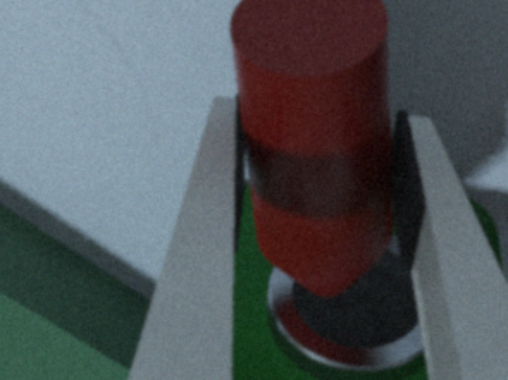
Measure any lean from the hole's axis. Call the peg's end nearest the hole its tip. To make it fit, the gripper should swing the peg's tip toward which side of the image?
Left
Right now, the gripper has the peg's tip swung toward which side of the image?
Right
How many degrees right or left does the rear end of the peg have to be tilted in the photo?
6° right.
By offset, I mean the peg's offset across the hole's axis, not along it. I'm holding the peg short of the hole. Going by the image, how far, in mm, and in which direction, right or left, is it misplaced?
4.4 mm, left
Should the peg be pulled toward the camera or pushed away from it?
pulled
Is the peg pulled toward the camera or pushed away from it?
pushed
